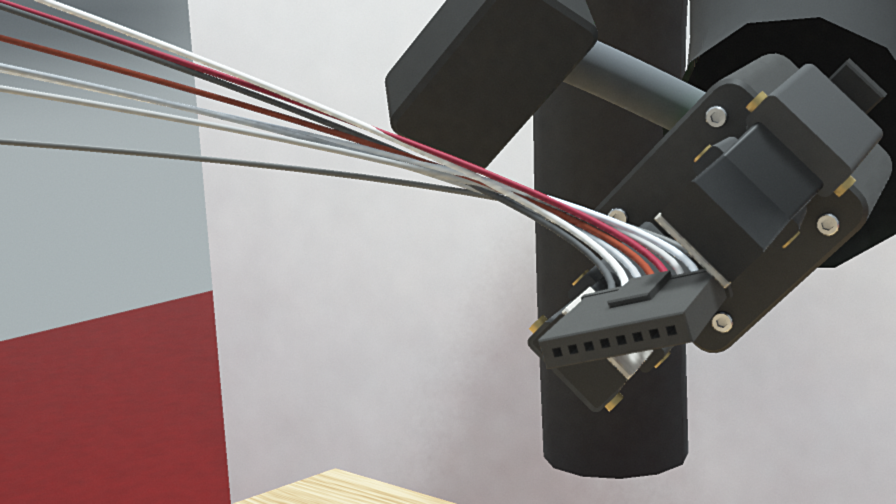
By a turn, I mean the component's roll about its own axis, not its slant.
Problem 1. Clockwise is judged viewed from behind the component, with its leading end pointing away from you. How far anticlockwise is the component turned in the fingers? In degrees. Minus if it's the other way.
31
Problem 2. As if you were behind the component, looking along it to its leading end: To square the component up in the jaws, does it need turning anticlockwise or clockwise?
Clockwise
